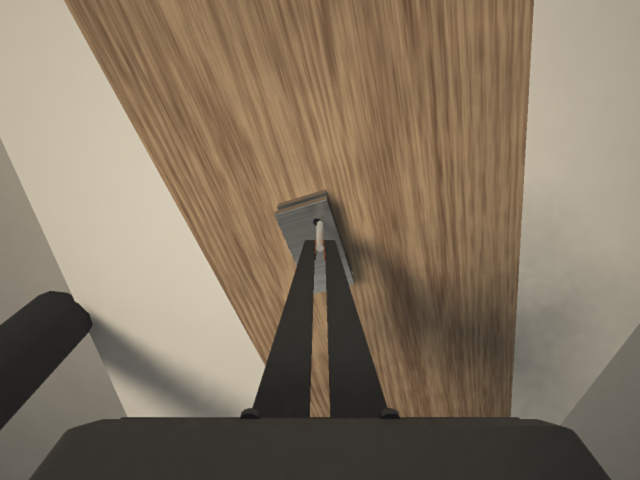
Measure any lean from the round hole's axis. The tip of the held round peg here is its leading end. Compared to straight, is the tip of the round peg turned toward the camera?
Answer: No

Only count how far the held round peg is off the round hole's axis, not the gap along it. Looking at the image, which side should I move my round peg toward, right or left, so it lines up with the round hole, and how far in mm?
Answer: Left, 2 mm

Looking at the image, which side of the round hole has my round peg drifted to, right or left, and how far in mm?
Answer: Right, 2 mm
